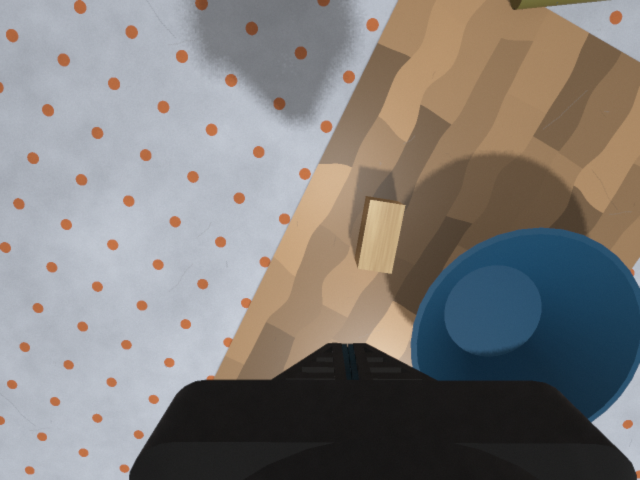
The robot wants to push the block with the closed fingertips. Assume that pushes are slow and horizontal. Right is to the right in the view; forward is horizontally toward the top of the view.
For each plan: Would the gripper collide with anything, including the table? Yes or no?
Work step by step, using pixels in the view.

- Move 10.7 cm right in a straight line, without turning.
Path of the gripper's tip: [346, 350] to [631, 352]
Height above the table: 11.9 cm to 11.9 cm
Nothing is in the way.
Answer: No
